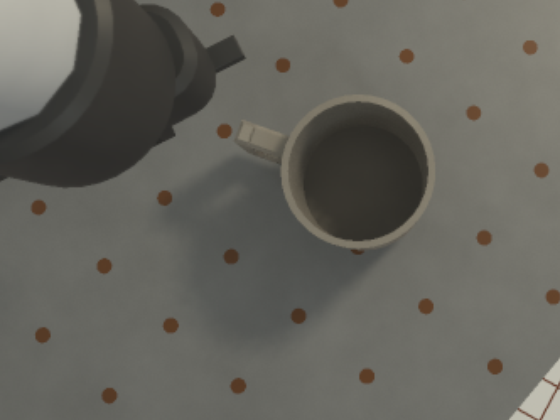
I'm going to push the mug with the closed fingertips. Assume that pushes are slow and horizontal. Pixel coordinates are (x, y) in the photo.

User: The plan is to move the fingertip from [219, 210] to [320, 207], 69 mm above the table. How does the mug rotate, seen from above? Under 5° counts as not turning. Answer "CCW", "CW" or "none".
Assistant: CCW
